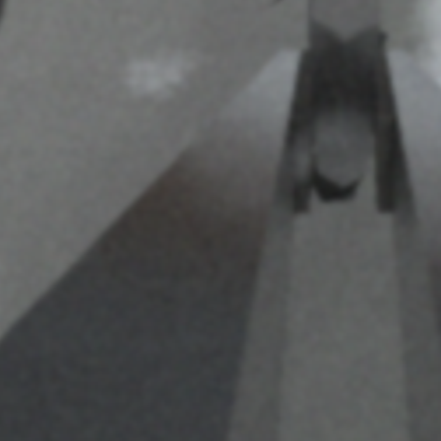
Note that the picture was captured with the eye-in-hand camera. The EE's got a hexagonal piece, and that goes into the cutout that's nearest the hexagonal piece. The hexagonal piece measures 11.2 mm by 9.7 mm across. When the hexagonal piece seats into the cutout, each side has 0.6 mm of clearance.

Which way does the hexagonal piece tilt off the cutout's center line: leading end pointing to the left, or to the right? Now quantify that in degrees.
Right, 8 deg
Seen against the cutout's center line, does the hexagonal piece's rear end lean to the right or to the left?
Left
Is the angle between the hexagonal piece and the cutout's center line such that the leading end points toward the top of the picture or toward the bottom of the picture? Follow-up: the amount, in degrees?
Down, 7 deg
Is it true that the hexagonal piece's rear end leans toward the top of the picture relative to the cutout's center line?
Yes
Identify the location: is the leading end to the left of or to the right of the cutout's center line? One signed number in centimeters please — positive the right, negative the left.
0.03
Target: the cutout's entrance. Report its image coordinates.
[335, 173]
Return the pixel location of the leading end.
[343, 158]
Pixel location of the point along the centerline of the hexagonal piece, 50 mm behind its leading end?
[343, 34]
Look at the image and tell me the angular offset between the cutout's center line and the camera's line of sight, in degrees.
14 deg
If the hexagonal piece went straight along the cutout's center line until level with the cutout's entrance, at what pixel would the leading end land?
[336, 169]
